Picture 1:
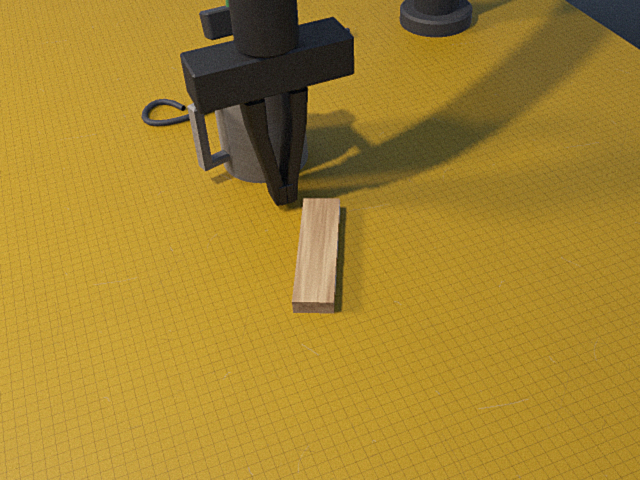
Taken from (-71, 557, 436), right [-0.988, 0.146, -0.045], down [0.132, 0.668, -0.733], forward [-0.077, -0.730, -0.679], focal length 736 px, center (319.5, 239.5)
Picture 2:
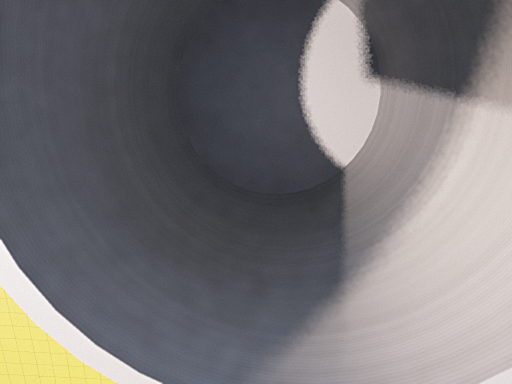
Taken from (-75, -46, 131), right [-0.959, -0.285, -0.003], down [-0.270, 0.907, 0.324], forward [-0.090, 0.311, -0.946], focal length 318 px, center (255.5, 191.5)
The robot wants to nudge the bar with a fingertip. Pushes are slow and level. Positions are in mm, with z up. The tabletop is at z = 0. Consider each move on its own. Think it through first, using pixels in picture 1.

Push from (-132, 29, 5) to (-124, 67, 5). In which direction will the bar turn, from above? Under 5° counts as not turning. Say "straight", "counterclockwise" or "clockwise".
Center of mass: (317, 252)
Path: (322, 191) to (320, 219)
The line of the push goes through the center of mass.
That leaves almost no lever to turn it.
Answer: straight

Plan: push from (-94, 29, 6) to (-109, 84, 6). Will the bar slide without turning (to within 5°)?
Center of mass: (317, 252)
Path: (282, 195) to (306, 233)
The line of the push goes through the center of mass.
The fingertip meets that side 64° from head-on, so it slides along it, and the force ends up left of the center of mass.
That turns it clockwise.
Answer: No

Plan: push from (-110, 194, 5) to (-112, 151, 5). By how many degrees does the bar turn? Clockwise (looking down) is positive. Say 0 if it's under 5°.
Center of mass: (317, 252)
Path: (327, 329) to (321, 289)
Looking along the push, its line passes 1 mm left of the center of mass.
That leaves almost no lever to turn it.
Answer: 0

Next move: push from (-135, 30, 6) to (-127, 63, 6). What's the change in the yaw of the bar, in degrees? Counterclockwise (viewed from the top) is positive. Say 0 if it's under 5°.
Center of mass: (317, 252)
Path: (327, 191) to (323, 215)
The line of the push goes through the center of mass.
That leaves almost no lever to turn it.
Answer: 0

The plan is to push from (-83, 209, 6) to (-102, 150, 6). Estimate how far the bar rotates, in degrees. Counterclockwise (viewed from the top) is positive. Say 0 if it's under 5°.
Center of mass: (317, 252)
Path: (294, 349) to (308, 289)
The line of the push goes through the center of mass.
That leaves almost no lever to turn it.
Answer: 0
